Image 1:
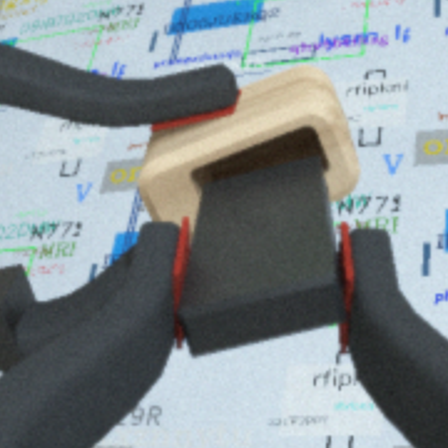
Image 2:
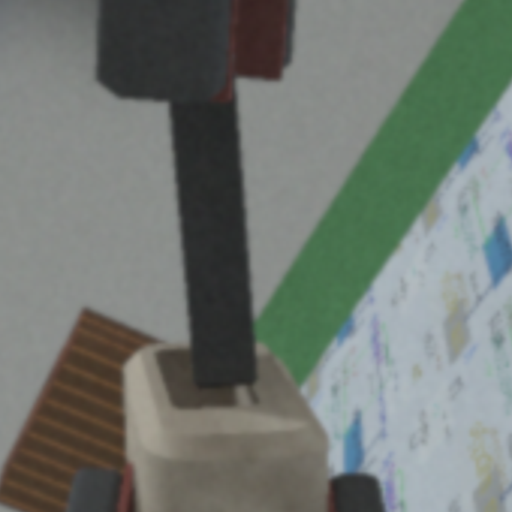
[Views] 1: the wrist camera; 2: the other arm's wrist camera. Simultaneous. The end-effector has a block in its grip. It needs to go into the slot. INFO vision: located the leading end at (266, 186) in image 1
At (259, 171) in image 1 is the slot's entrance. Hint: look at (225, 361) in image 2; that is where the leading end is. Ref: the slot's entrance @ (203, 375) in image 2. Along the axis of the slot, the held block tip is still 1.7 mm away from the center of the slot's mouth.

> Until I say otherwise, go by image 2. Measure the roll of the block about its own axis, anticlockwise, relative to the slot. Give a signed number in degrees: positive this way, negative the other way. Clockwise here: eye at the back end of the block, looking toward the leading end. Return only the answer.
-7
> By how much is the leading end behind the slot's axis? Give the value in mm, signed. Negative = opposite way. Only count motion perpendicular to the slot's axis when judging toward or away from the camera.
0.5
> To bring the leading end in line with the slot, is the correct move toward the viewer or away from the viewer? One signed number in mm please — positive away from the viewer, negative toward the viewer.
-0.5
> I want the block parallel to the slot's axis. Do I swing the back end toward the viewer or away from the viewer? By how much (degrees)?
0 deg
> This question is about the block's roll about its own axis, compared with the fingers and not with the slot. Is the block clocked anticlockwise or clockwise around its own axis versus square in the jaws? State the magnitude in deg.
Anticlockwise, 17 deg
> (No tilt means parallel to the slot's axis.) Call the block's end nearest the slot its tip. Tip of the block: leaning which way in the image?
Right
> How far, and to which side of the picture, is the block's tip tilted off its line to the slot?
4° to the right
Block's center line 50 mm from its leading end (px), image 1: (262, 292)
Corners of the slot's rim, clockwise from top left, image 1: (186, 171), (312, 122), (333, 171), (209, 218)
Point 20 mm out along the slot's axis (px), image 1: (260, 212)
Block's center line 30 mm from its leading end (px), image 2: (205, 127)
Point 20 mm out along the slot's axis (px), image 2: (202, 221)
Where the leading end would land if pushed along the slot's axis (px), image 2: (225, 374)
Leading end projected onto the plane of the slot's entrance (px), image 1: (265, 183)
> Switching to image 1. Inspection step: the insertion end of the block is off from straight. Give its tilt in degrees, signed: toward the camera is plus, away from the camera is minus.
-4°
